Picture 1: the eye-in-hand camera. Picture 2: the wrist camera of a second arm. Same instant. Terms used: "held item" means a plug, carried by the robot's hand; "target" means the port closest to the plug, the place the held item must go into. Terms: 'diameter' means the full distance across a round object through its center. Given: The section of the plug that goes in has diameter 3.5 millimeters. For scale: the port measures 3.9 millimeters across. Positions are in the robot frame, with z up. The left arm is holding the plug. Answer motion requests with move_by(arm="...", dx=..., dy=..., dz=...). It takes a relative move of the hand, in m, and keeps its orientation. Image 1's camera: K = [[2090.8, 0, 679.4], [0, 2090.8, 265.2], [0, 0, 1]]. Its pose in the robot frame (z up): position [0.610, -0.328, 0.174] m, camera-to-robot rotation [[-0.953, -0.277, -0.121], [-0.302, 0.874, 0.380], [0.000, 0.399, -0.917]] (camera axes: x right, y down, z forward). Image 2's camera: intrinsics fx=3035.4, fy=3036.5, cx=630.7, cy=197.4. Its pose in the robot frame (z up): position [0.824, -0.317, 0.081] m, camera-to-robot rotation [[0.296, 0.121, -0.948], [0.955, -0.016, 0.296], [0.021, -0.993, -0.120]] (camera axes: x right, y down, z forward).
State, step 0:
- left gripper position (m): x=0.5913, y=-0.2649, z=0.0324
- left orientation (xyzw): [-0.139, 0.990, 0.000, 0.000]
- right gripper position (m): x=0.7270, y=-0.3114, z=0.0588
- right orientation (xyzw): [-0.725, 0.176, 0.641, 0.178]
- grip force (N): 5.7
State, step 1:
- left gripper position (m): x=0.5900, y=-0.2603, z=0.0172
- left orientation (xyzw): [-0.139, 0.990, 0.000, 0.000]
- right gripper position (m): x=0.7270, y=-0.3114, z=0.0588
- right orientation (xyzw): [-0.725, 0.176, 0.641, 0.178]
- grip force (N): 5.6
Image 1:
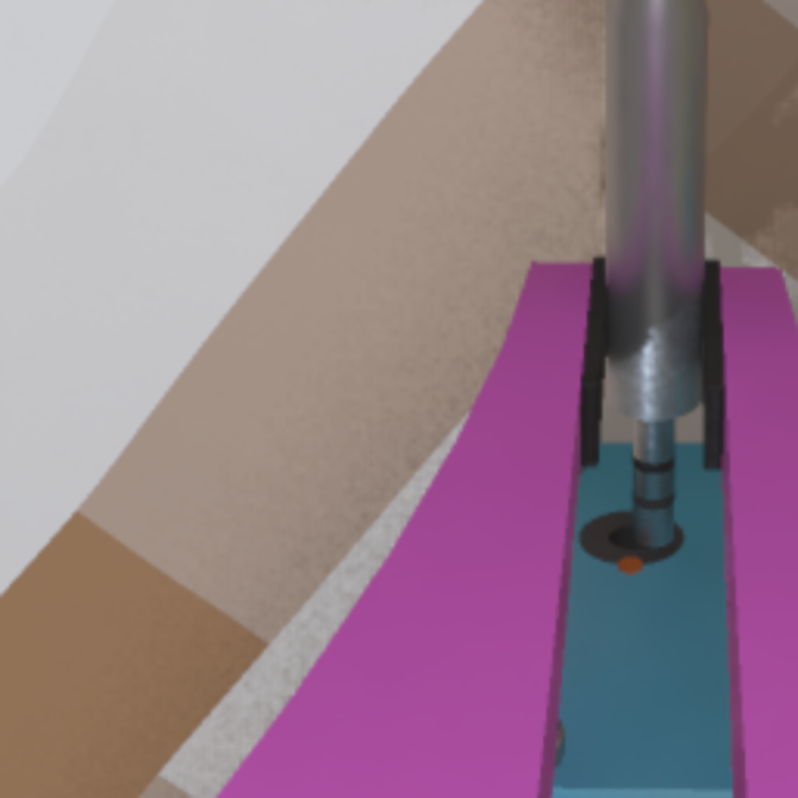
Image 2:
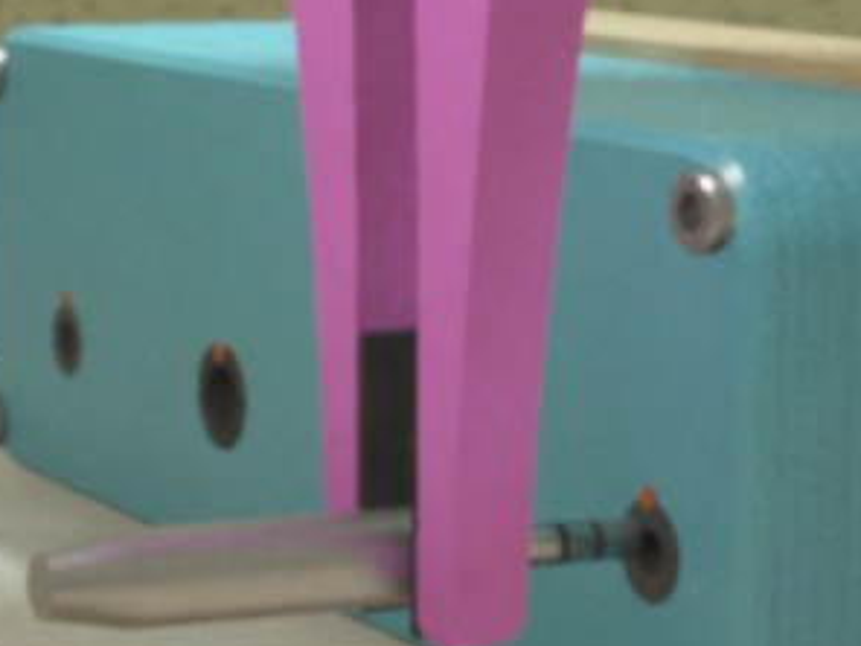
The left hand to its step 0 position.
move_by(arm="left", dx=0.0013, dy=-0.0046, dz=0.0152)
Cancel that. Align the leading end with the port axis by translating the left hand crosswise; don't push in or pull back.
move_by(arm="left", dx=0.0018, dy=0.0005, dz=-0.0009)
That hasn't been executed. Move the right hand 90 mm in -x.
move_by(arm="right", dx=-0.0900, dy=0.0000, dz=0.0000)
